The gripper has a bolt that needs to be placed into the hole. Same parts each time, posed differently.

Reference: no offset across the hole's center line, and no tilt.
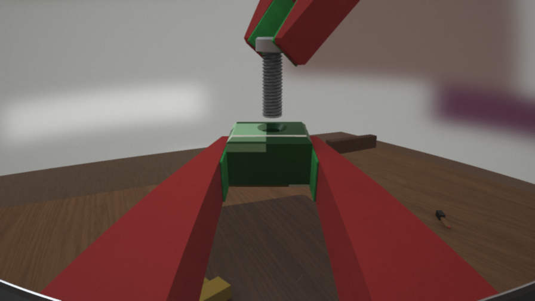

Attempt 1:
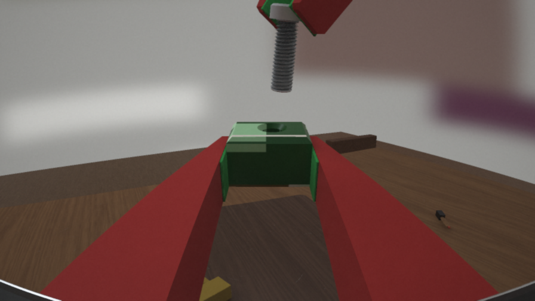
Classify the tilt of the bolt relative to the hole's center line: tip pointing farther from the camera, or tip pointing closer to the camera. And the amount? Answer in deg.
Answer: farther, 5°
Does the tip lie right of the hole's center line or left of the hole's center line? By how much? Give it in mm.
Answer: right, 3.3 mm
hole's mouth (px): [272, 127]

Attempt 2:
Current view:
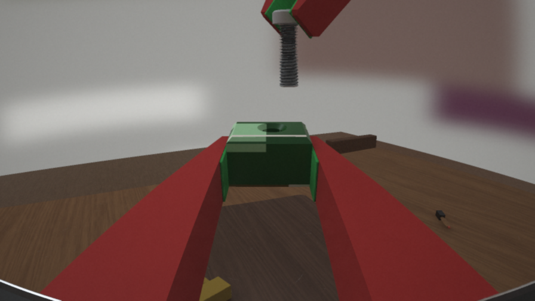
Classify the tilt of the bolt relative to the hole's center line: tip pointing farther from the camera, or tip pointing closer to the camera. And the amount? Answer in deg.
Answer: closer, 2°
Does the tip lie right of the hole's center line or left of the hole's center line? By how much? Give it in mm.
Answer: right, 6.5 mm
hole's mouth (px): [272, 127]

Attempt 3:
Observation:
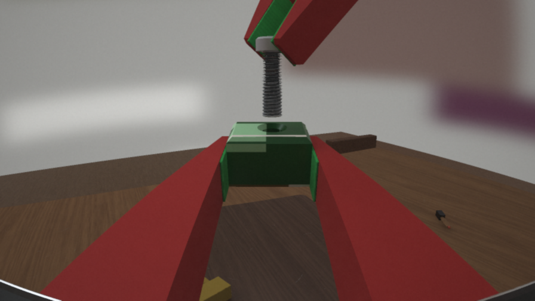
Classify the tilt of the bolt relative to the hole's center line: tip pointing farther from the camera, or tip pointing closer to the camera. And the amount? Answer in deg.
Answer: closer, 6°
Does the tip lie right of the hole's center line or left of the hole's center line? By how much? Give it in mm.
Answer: 0.0 mm
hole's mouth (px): [272, 127]

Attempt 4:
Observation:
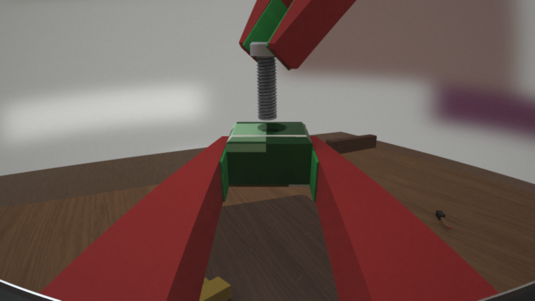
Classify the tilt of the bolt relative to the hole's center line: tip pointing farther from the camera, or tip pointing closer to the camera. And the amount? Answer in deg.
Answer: closer, 1°
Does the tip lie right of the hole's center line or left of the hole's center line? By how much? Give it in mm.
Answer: left, 2.0 mm
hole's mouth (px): [272, 127]

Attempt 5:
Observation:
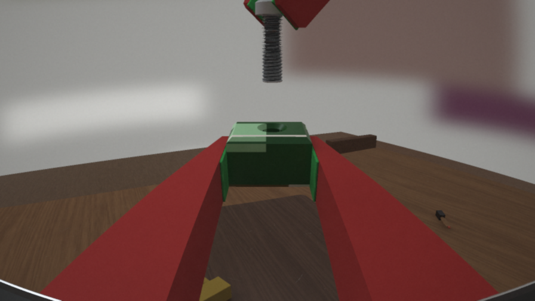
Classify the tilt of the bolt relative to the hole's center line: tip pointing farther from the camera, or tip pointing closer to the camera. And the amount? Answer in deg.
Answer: 0°
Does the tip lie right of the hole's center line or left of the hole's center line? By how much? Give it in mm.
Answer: 0.0 mm
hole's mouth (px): [272, 127]

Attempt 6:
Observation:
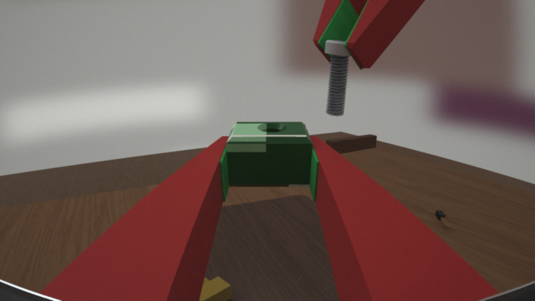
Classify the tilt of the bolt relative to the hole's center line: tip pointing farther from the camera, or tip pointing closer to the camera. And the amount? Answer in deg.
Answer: farther, 2°
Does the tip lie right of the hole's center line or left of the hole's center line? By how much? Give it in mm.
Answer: right, 25.4 mm
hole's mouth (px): [272, 127]
